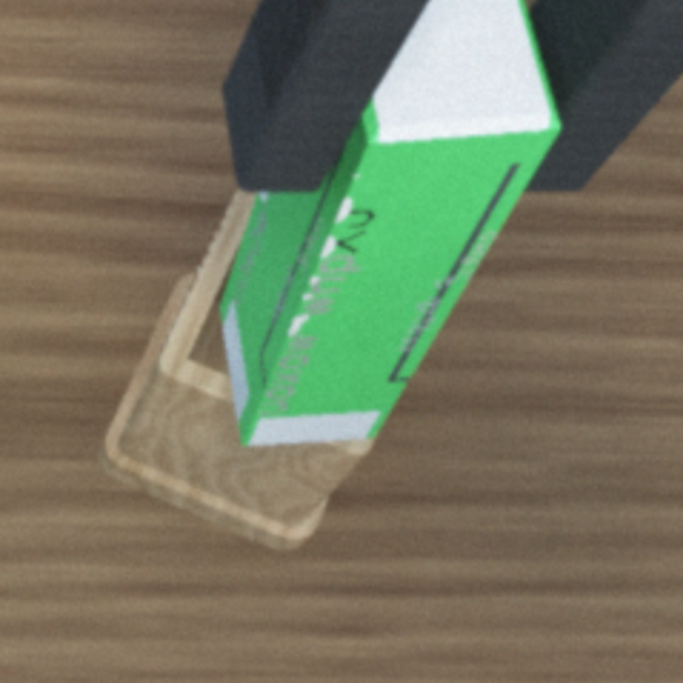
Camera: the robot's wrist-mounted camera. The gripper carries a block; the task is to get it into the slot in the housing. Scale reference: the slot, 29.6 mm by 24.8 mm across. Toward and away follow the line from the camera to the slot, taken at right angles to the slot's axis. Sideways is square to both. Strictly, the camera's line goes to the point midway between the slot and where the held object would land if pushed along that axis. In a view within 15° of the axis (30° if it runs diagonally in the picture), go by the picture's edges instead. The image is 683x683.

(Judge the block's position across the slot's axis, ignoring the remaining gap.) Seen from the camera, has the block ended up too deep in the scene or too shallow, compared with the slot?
Too shallow
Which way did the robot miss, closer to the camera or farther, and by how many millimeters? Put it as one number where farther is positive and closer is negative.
-15.9 mm
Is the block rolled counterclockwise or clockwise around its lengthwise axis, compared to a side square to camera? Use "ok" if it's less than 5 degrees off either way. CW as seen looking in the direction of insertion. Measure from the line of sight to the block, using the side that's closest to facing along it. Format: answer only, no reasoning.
counterclockwise
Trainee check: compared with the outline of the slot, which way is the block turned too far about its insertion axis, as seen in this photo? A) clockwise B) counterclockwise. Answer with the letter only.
B
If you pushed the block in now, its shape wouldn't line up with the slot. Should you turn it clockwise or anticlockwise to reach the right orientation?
Turn it clockwise.
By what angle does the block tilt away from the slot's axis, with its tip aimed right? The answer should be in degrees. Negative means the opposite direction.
6
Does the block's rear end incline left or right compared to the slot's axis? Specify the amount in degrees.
6 degrees left
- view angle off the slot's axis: 38 degrees
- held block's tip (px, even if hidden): (293, 374)
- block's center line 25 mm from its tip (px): (343, 262)
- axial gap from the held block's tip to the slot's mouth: 8.4 mm
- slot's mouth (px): (302, 313)
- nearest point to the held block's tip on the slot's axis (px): (324, 280)
